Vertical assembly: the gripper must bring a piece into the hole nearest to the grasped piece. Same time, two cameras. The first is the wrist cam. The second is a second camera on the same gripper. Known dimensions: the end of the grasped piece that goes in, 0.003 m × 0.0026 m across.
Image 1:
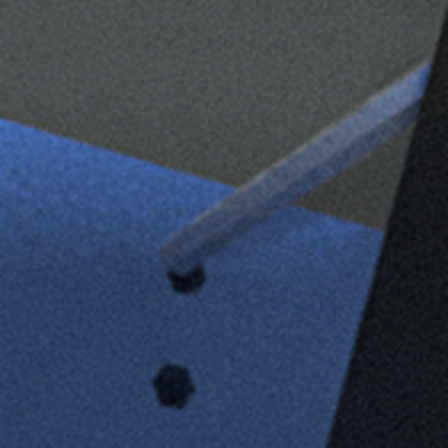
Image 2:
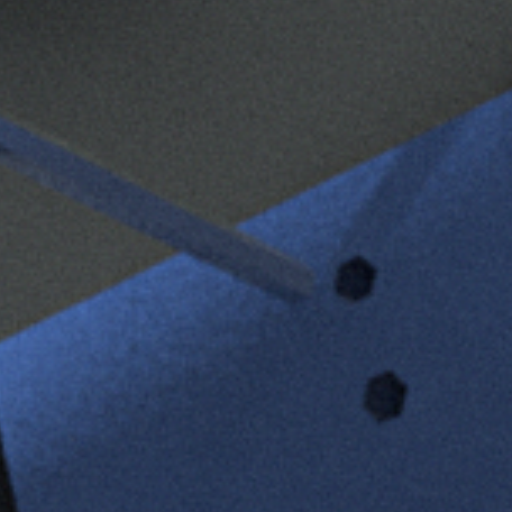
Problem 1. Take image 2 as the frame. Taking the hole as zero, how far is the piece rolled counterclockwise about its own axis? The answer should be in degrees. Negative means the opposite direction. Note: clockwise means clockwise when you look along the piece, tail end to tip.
-3.5

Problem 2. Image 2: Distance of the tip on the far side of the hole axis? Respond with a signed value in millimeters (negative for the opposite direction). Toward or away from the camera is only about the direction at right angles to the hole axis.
+1.6

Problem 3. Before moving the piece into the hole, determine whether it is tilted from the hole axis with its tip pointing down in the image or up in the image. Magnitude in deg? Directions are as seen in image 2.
1.4° up

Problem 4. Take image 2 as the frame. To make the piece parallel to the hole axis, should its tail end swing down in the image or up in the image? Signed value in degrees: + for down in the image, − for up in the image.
-1.4

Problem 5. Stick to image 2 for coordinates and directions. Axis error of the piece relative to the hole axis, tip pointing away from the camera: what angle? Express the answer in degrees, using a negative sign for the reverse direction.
-1.1
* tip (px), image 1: (175, 256)
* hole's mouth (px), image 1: (186, 274)
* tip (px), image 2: (300, 284)
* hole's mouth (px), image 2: (354, 280)
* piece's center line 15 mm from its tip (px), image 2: (159, 214)
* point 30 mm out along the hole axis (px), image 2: (74, 123)
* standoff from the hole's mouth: 2.9 mm
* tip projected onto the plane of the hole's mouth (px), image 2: (323, 297)
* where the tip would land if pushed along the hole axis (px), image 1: (155, 269)

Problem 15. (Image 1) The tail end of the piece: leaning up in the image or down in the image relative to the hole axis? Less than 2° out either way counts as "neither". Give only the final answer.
neither

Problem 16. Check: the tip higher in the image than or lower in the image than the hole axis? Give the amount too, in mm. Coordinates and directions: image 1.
1.6 mm higher

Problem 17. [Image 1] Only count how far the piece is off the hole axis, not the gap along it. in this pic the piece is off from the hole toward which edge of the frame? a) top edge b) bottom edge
a
